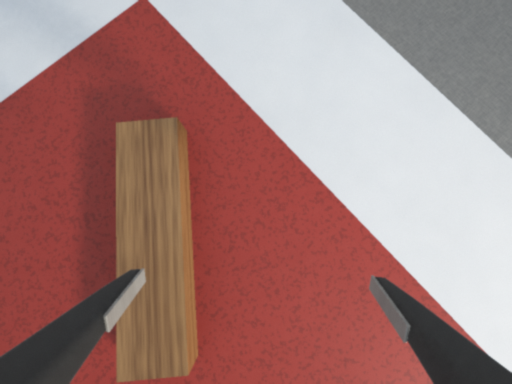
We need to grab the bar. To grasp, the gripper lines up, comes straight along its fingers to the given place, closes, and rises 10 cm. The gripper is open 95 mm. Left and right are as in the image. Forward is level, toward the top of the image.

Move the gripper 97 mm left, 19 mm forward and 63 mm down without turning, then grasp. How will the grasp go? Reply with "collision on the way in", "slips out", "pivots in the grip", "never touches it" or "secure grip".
collision on the way in
